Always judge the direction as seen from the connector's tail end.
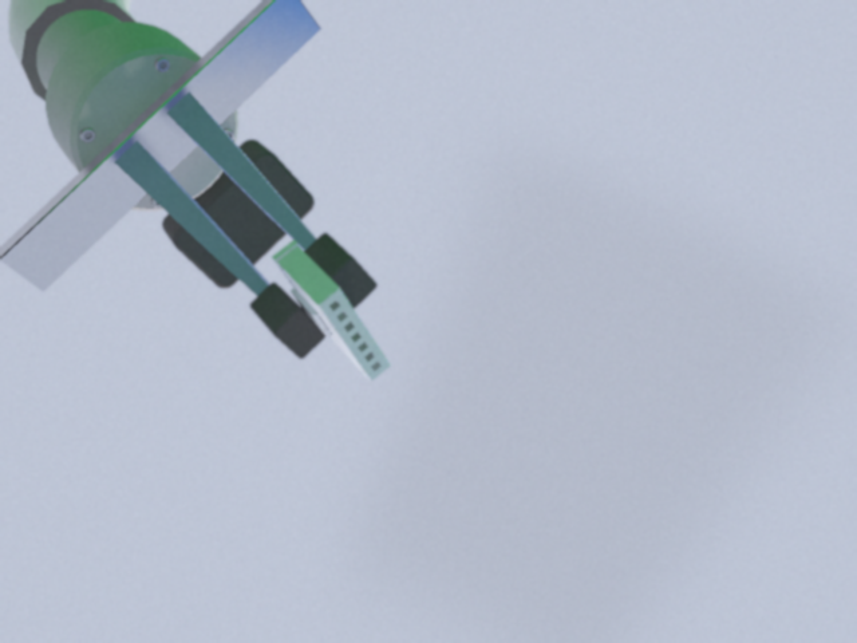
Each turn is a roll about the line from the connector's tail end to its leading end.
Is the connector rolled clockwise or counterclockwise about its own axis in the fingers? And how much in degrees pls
Counterclockwise, 7.6°
